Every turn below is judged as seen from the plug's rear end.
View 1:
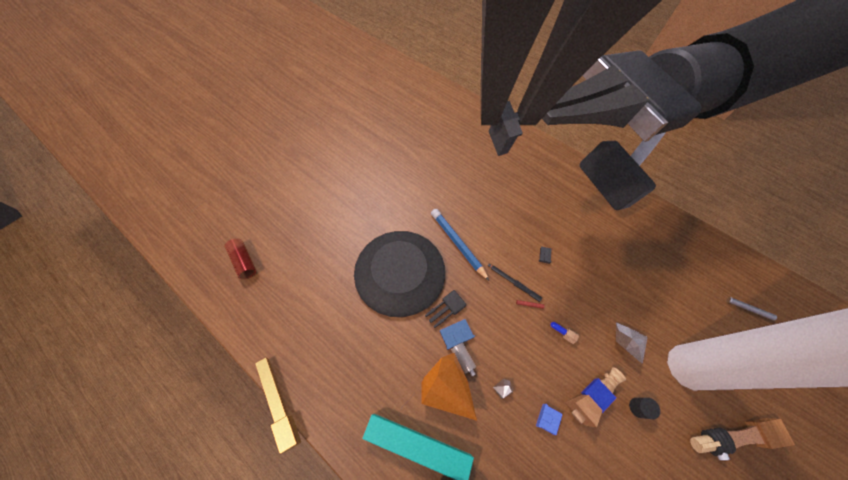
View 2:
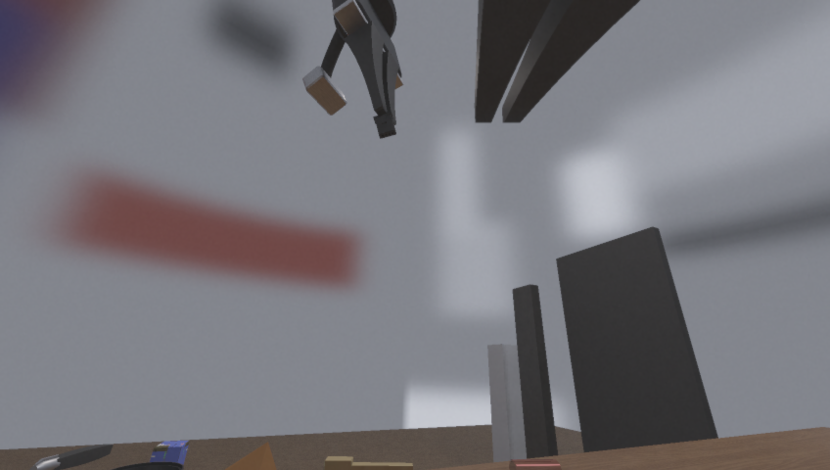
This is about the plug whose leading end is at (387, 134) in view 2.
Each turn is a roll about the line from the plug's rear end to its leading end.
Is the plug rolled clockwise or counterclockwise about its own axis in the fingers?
Counterclockwise
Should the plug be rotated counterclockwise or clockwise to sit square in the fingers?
Clockwise
